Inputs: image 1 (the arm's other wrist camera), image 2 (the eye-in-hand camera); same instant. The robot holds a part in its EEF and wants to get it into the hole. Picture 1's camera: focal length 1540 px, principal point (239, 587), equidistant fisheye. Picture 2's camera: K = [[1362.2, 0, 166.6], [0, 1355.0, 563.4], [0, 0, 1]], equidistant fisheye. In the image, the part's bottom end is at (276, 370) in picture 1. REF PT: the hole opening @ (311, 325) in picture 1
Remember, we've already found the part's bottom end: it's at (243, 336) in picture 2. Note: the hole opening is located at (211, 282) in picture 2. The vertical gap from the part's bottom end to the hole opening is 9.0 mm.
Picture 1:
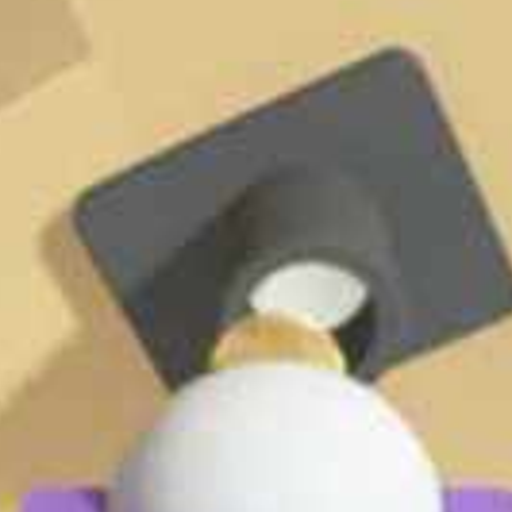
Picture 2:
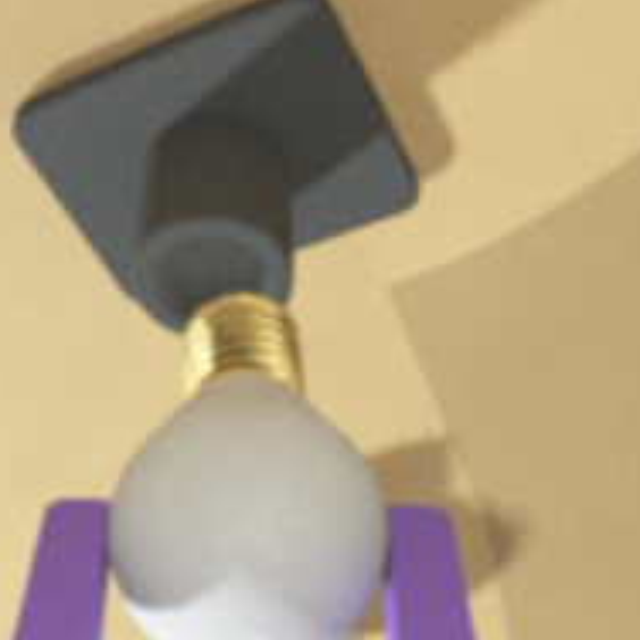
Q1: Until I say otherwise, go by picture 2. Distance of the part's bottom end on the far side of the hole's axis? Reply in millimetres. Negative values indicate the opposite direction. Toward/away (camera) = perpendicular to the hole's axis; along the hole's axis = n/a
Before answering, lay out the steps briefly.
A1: Picture 2: leading end at (243, 336), hole at (211, 282)
Picture 1: leading end at (276, 370), hole at (311, 325)
Let g be the gap along the axis, d the offset away from picture 2's camera, and s the offset to the right in picture 2
s ≈ 3.5 mm
In picture 2 it looks 5.3 mm out along the axis: 0.62 g + 0.78 d - 0.01 s = 5.3
In picture 1 it looks 3.6 mm out along the axis: 0.42 g - 0.9 d - 0.13 s = 3.6
Solving: g = 9.0 mm, d = -0.3 mm
Answer: -0.3
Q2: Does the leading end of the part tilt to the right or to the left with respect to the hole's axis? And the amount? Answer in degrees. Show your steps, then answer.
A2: Leading end at (243, 336)
30 mm back along its center line: (248, 562)
If it were straight, that would be at (238, 562)
The difference has a component of 10.0 px to the right
At about 11.54 px/mm, that's 10.0 / 11.54 = 0.9 mm
Its back end leans asin(0.9 / 30) = 2° that way, so its leading end points to the left
Answer: 2° left
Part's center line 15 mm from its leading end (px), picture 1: (274, 452)
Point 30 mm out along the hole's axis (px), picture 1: (327, 489)
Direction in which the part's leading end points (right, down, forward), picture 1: [0.03, -0.56, 0.83]
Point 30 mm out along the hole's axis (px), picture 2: (201, 487)
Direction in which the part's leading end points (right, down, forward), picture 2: [0.03, -0.77, 0.64]
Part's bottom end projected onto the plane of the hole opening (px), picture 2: (244, 281)
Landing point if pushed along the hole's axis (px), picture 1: (274, 327)
